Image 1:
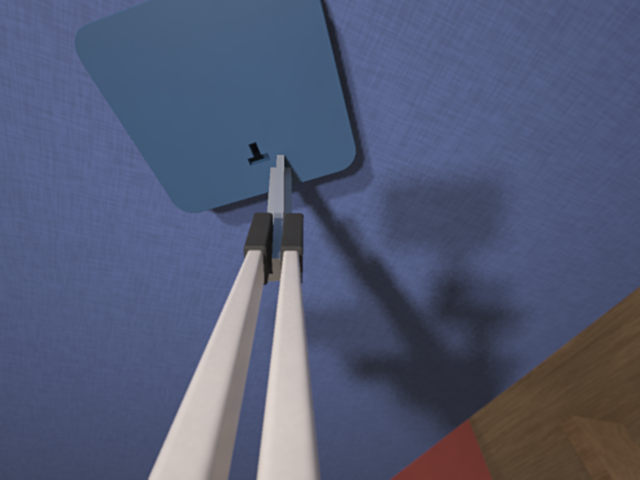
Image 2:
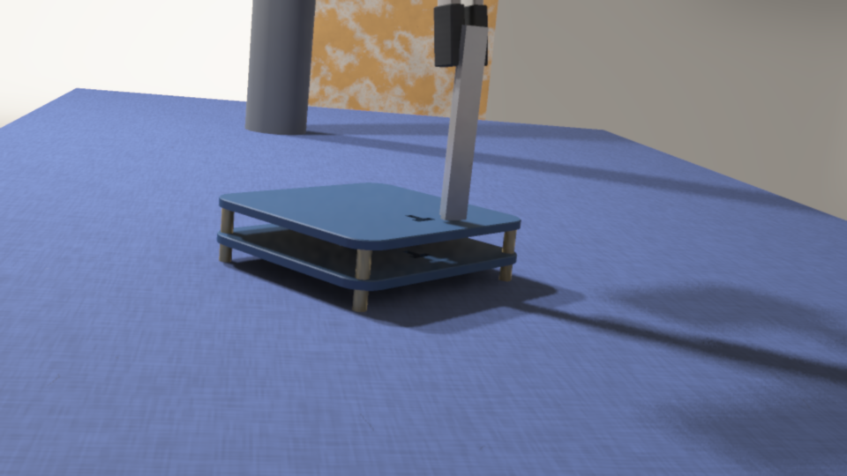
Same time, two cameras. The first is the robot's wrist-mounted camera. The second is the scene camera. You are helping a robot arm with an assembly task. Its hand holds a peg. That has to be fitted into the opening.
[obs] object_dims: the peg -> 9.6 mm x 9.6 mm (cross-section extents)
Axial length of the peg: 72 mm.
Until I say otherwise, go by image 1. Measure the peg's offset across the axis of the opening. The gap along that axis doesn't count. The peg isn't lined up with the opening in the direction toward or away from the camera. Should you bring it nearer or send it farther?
Nearer

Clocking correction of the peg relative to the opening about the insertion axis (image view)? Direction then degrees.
CCW 18.4 deg

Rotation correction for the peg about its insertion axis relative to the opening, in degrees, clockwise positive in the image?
-18.4

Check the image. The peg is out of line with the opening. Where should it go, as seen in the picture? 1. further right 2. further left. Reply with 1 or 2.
2

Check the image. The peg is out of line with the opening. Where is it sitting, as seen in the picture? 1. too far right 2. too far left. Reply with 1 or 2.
1
